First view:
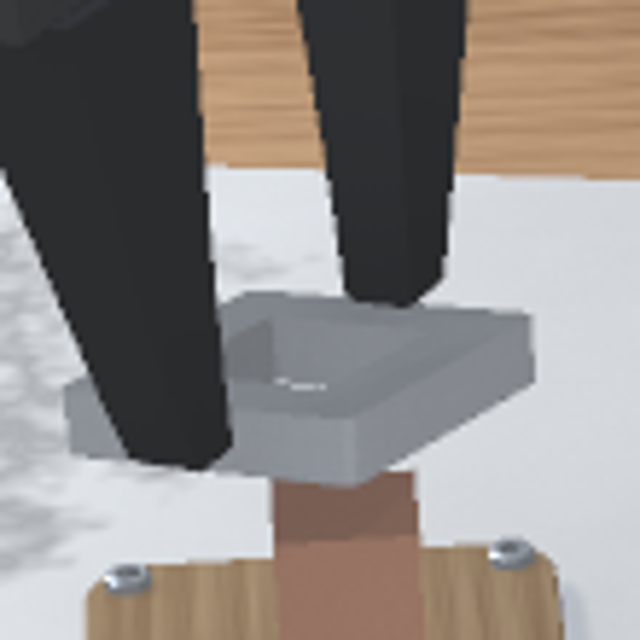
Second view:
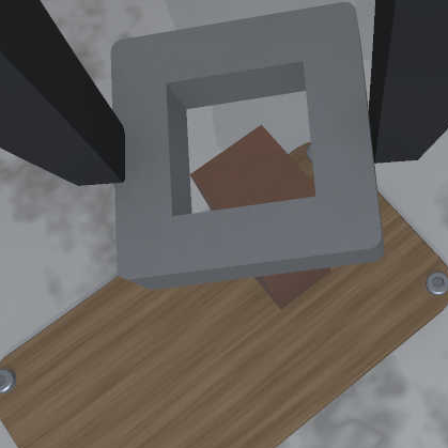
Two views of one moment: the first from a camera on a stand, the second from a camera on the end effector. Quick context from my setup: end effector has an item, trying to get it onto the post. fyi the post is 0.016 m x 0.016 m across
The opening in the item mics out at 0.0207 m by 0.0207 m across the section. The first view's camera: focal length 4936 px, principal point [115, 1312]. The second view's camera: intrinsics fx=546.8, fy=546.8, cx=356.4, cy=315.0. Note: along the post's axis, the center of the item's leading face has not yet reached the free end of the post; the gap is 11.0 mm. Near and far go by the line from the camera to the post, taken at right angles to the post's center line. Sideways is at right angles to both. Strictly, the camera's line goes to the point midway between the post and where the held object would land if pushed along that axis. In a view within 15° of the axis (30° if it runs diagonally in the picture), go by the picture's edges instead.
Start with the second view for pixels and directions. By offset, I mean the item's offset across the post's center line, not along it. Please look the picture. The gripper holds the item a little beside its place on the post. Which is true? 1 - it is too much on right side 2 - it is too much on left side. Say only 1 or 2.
1

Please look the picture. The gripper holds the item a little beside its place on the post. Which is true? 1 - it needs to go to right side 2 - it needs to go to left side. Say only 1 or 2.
2
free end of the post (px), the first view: [344, 506]
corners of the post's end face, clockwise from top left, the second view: [189, 174], [261, 124], [315, 184], [242, 238]
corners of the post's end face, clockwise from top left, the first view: [270, 479], [414, 469], [420, 535], [272, 544]
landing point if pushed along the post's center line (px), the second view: [265, 194]

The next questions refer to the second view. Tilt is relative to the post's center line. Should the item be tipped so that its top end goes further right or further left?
right
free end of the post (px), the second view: [252, 179]
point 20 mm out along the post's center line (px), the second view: [223, 107]

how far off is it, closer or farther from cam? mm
closer, 4 mm

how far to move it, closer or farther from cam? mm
farther, 4 mm
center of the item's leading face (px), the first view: [303, 418]

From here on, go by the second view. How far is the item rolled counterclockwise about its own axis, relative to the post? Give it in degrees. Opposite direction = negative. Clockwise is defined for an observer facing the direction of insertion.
-34

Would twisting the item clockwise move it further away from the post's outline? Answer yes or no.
Yes

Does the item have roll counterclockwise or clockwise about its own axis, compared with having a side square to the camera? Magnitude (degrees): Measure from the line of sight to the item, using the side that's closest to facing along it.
27 degrees clockwise
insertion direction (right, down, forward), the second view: [0.02, 0.27, 0.96]
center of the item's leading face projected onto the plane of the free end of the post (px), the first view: [309, 509]
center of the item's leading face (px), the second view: [253, 160]
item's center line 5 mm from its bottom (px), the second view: [243, 145]
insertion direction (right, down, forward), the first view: [0.08, 0.81, 0.58]
